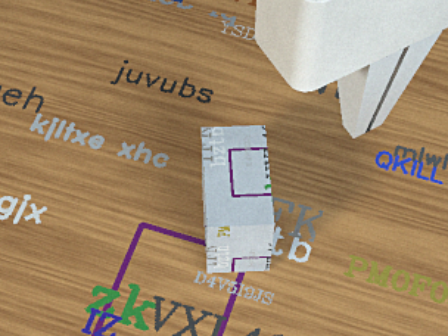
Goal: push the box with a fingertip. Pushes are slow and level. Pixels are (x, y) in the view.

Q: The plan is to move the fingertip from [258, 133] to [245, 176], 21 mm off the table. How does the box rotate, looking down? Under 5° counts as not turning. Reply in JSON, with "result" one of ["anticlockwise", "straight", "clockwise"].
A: {"result": "straight"}
